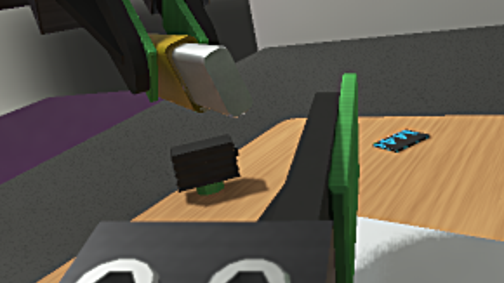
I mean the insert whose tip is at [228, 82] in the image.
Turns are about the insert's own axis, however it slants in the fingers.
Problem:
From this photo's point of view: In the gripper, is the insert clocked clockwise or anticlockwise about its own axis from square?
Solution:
Anticlockwise

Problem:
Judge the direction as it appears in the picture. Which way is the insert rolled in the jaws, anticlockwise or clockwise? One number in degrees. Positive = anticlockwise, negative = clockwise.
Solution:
+14

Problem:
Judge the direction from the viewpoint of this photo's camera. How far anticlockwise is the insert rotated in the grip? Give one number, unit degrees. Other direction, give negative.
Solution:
+14

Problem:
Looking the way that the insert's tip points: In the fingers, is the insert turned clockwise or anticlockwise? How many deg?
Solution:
14° clockwise
